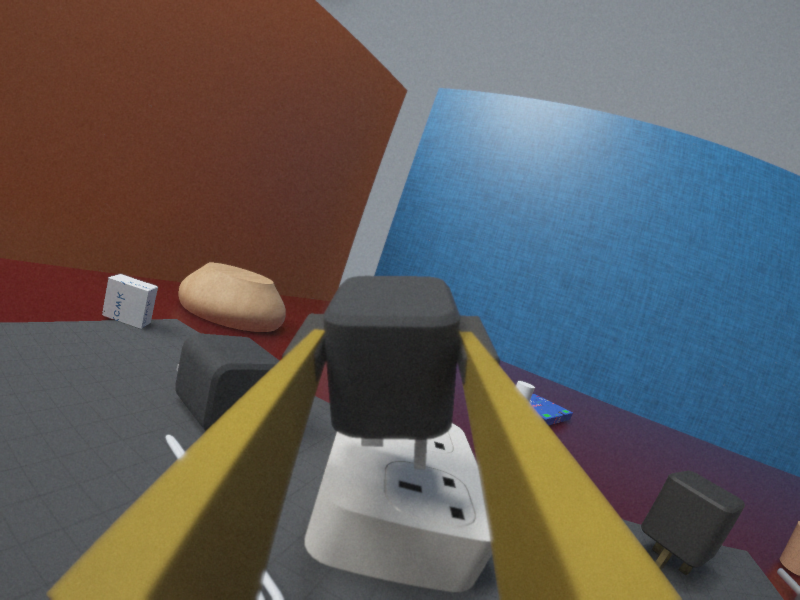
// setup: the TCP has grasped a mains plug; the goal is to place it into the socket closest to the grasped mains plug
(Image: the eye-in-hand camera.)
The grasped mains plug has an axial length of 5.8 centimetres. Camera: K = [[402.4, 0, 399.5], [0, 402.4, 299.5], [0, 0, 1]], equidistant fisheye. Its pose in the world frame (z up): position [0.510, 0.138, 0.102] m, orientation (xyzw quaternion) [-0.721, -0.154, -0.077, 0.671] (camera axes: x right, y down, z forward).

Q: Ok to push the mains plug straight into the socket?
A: No. Tilt the mains plug's rear end 14.6° right and 16.5° to the far side, pivoting on its tip. Shift the mains plug 19.1 mm right and 1.5 mm to the near side. Then guide it straight in.
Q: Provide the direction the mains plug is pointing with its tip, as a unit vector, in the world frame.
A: [0.27, 0.25, -0.93]
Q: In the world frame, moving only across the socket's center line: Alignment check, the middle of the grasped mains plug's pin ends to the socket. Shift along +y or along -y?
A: -y
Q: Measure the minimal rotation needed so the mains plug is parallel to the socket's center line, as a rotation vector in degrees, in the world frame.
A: [-15, 16, 0]
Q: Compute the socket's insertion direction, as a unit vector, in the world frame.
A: [0.00, 0.00, -1.00]
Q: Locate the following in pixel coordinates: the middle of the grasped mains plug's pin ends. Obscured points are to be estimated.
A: [393, 444]
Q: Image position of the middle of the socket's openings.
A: [429, 491]
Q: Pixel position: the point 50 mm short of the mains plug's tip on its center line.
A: [393, 318]
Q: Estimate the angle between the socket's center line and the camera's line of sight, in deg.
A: 60.9°
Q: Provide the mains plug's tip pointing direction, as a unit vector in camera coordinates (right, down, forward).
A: [-0.01, 0.95, 0.31]
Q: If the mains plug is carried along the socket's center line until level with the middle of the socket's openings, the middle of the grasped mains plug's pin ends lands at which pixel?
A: [382, 471]
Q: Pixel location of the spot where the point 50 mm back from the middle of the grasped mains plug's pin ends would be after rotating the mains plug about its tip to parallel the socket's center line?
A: [438, 317]
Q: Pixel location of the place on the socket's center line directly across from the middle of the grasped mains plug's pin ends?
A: [441, 464]
